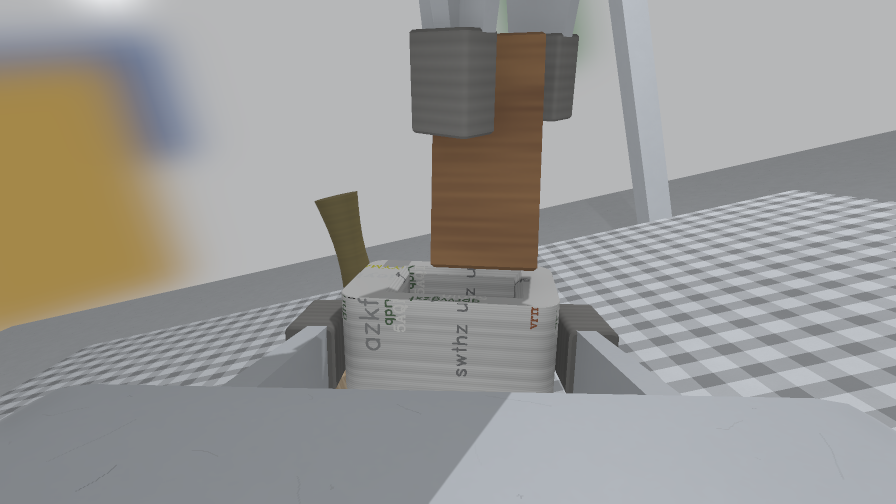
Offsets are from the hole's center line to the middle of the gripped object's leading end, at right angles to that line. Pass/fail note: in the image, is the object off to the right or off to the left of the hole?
Off to the right

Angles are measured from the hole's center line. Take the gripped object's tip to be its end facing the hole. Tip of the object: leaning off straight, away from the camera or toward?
Toward
